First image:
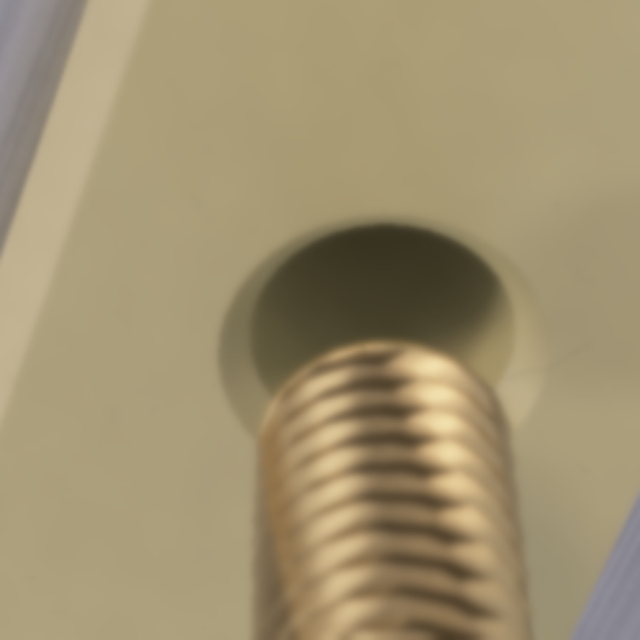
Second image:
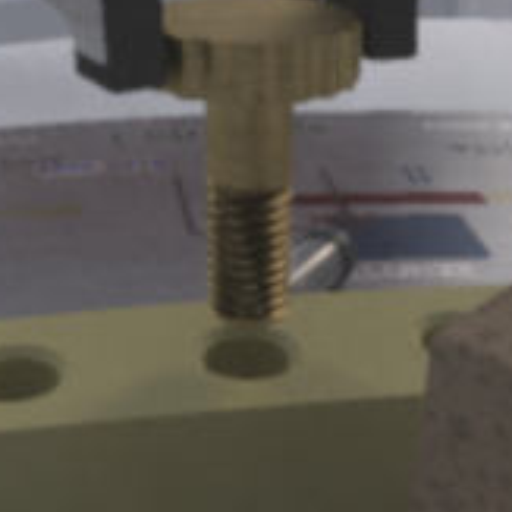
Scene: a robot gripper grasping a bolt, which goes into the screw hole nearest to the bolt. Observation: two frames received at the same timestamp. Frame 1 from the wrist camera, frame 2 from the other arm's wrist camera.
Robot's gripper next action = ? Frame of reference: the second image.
It's lined up and straight, so slide it straight in.
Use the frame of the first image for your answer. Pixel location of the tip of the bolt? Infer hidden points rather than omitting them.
(383, 439)
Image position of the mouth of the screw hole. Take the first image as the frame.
(383, 354)
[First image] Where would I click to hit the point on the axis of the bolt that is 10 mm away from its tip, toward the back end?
(388, 551)
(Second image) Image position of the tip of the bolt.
(248, 309)
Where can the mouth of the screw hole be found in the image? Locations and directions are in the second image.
(246, 351)
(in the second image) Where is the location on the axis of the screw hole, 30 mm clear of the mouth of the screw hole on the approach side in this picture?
(248, 210)
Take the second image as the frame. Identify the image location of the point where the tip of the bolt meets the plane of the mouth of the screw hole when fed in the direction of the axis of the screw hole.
(247, 349)
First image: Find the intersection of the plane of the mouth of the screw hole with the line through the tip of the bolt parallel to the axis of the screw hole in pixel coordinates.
(378, 350)
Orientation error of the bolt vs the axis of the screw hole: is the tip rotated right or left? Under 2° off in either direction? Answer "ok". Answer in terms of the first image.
ok
